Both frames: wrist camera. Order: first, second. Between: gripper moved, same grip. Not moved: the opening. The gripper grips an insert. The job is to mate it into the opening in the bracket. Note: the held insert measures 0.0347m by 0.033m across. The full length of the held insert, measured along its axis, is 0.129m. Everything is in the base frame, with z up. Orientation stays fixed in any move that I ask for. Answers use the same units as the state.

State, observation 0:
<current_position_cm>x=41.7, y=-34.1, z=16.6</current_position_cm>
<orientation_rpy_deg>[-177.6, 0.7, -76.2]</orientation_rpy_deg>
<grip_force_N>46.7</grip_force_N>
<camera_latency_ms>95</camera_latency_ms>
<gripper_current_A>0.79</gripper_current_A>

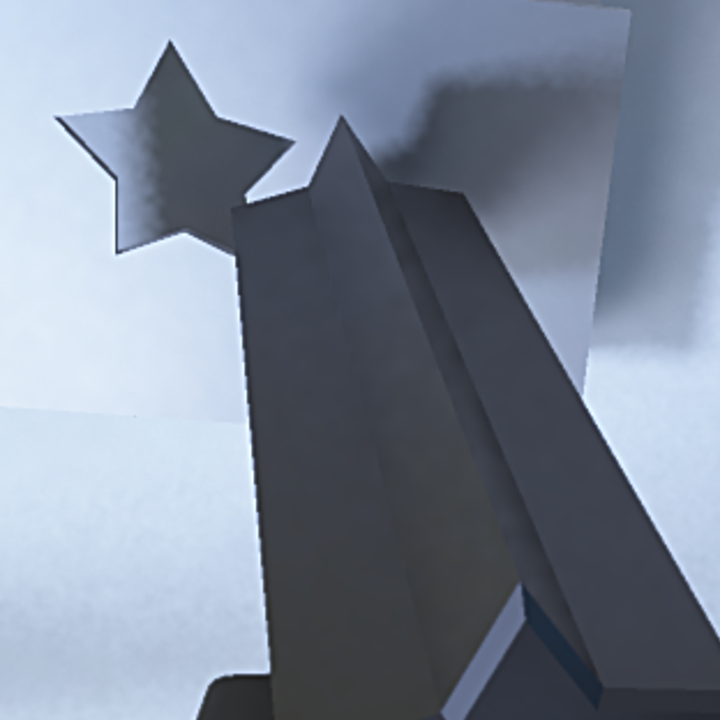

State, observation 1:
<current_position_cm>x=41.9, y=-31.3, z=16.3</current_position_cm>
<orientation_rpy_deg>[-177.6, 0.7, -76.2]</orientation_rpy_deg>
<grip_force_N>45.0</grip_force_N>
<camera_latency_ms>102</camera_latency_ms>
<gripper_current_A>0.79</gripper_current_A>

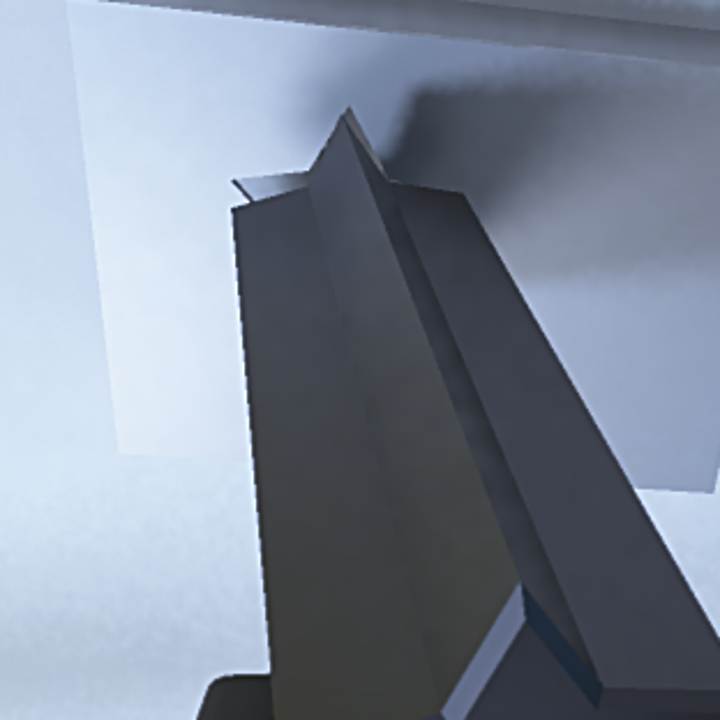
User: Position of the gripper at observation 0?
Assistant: x=41.7, y=-34.1, z=16.6
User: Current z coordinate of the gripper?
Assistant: 16.3
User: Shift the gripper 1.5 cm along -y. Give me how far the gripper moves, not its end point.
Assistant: x=0.0, y=-1.5, z=0.0
